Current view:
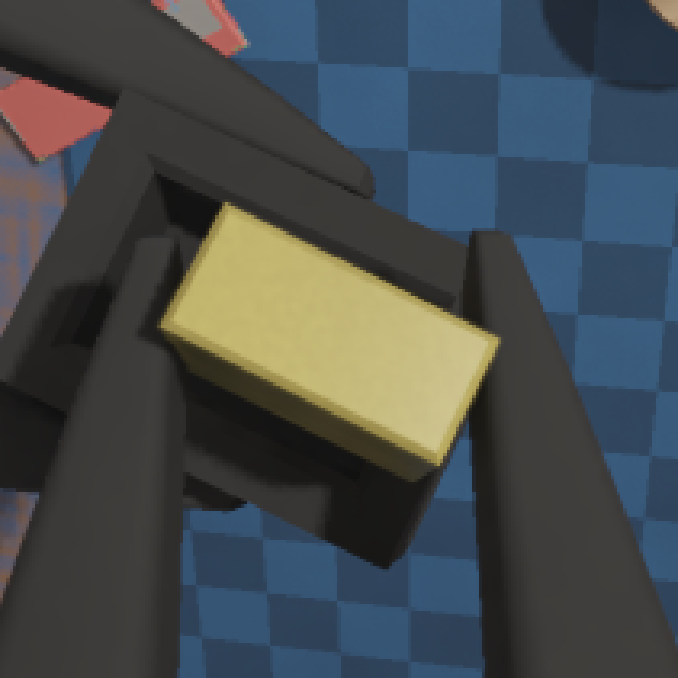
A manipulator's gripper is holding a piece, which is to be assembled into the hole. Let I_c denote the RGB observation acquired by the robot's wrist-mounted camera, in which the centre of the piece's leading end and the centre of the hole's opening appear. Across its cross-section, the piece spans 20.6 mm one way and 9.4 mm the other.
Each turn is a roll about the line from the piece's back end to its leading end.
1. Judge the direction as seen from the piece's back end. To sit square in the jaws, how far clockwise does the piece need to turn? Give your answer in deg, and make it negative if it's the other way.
-27.5
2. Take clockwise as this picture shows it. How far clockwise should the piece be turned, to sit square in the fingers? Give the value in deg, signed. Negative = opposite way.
-27.5
